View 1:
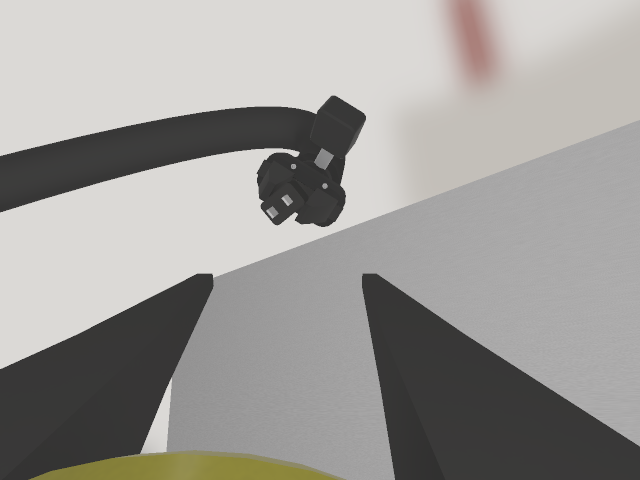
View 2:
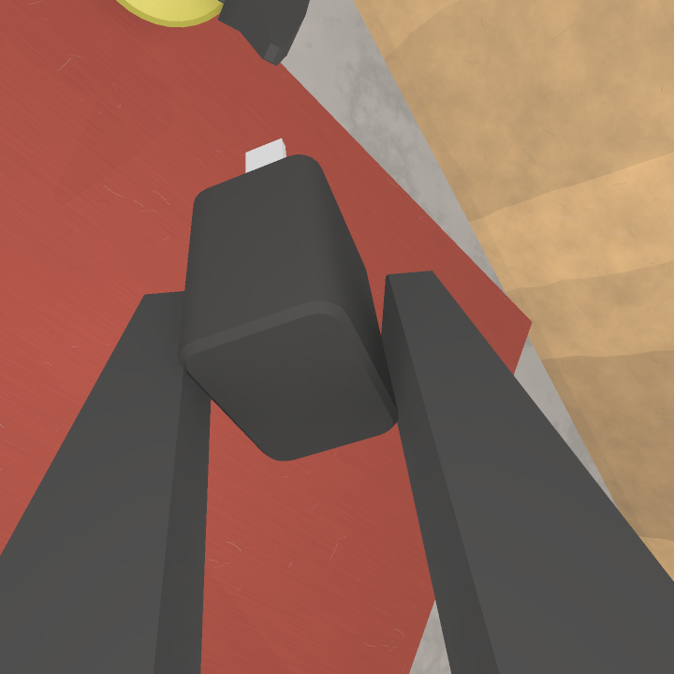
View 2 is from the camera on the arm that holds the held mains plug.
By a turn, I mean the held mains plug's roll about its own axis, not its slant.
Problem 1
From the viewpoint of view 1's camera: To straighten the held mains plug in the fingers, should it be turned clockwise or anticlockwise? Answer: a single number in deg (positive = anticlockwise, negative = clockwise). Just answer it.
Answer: +20
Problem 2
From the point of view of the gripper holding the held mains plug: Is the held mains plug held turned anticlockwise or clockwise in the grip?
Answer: Anticlockwise
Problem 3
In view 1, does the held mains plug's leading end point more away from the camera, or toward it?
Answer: Toward
